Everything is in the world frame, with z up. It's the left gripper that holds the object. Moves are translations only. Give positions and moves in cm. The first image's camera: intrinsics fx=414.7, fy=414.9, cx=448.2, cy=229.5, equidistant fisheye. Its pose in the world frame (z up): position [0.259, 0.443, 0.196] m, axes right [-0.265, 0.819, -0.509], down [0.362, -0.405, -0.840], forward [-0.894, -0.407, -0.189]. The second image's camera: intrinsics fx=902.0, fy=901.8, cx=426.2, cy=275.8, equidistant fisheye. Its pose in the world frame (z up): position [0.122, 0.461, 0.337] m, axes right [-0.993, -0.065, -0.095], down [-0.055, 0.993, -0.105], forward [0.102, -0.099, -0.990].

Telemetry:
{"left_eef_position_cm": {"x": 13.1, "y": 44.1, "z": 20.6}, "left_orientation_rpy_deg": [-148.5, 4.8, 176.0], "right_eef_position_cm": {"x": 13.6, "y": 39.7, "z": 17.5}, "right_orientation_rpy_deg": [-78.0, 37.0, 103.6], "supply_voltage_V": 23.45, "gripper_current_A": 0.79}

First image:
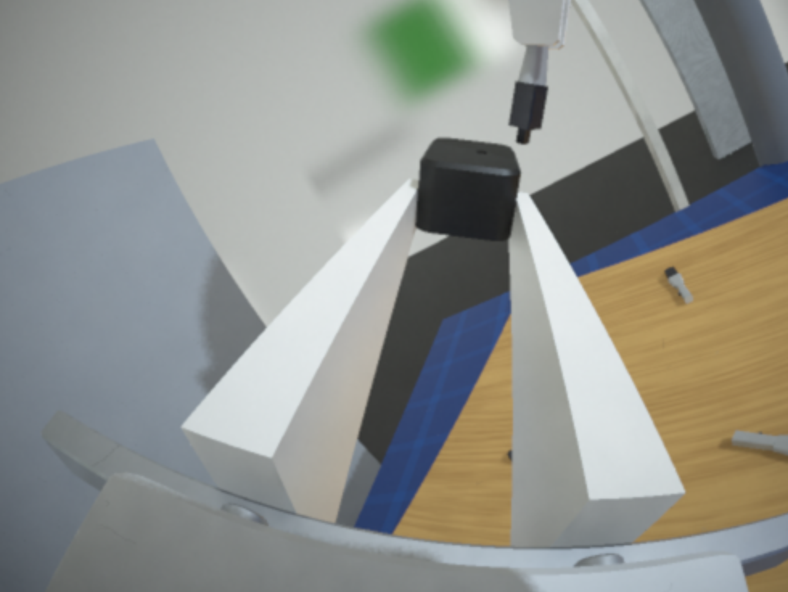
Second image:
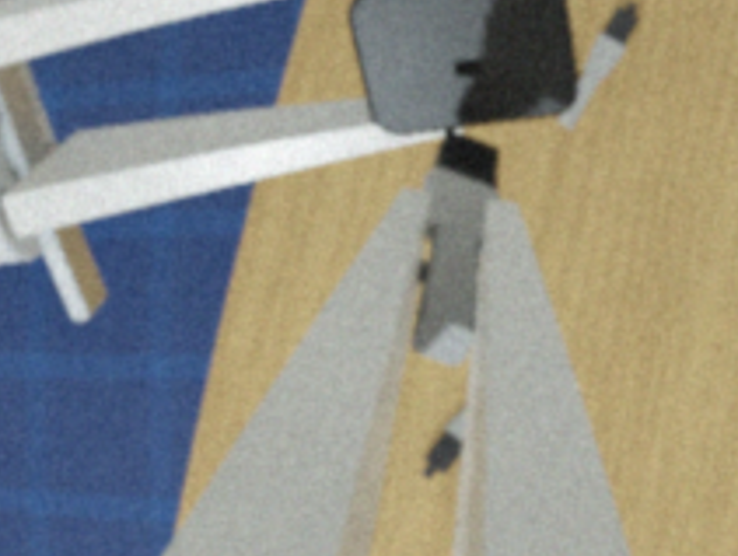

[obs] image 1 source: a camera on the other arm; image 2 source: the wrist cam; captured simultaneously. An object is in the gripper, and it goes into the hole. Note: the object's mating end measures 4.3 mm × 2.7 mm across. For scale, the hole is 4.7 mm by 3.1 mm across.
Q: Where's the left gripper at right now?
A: {"x": 13.1, "y": 44.1, "z": 20.6}
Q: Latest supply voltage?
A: 23.45 V
